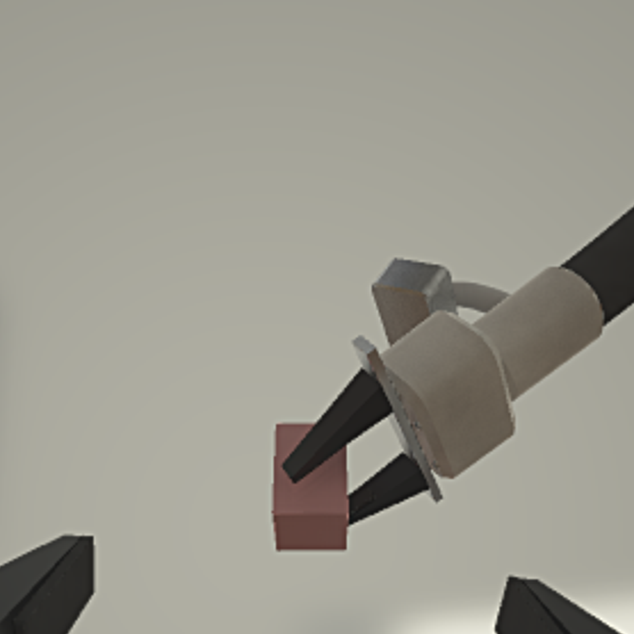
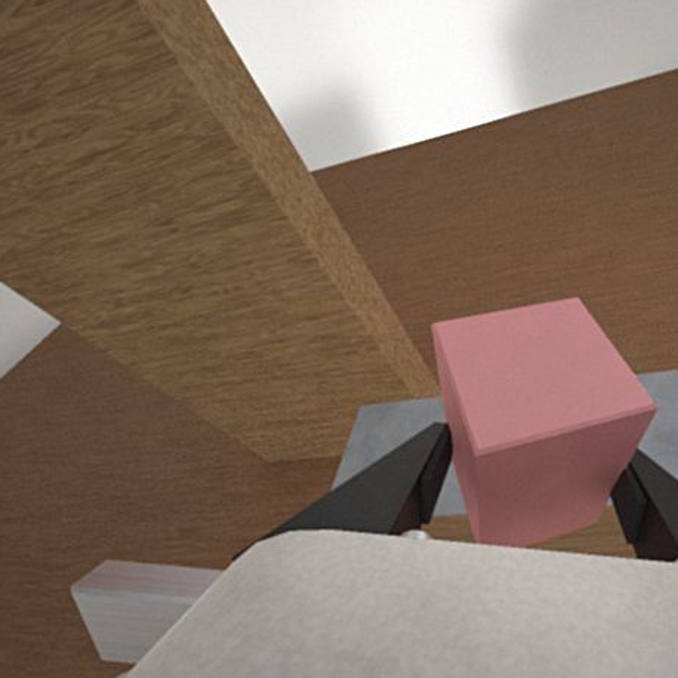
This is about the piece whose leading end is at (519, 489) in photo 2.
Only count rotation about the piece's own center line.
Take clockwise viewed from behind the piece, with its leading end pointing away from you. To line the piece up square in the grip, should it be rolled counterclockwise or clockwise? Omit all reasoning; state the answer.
clockwise

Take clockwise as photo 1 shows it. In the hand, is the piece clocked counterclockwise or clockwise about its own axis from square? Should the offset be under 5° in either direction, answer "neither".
clockwise

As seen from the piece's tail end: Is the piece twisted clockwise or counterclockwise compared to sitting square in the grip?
counterclockwise

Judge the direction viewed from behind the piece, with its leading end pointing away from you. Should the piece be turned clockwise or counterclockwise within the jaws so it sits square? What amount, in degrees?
23° clockwise
